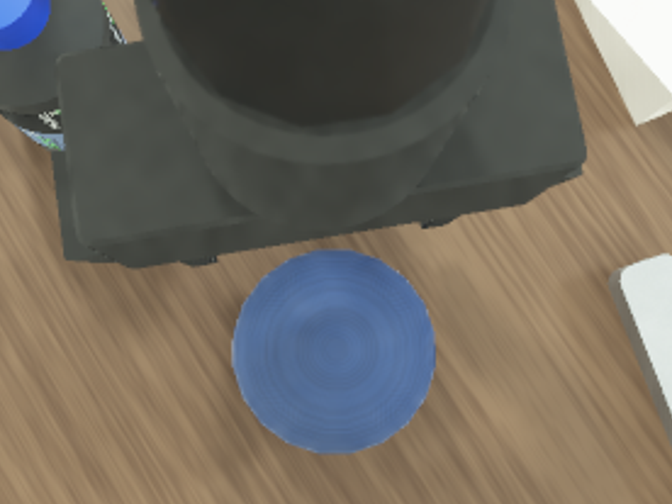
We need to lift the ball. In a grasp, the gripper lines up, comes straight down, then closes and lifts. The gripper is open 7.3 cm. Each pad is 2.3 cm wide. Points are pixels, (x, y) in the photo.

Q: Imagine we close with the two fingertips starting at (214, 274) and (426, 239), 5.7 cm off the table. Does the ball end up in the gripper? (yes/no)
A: no
